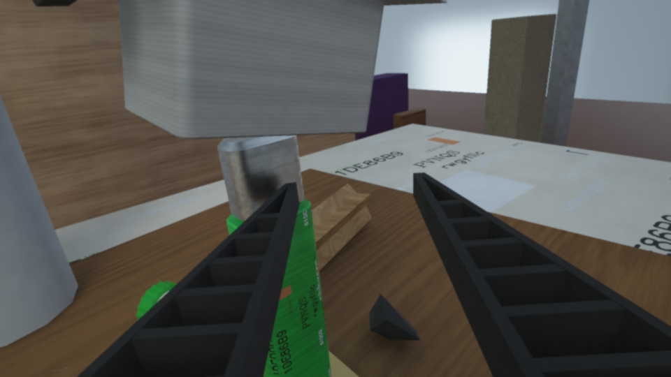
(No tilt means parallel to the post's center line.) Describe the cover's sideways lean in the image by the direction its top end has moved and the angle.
Right, 12°

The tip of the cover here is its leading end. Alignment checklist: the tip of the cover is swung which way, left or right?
left

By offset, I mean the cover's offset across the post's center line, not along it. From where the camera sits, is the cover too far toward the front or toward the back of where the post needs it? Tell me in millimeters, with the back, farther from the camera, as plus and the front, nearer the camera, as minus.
-45.2 mm

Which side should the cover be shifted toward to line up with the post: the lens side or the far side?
the far side

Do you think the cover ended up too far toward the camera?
Yes
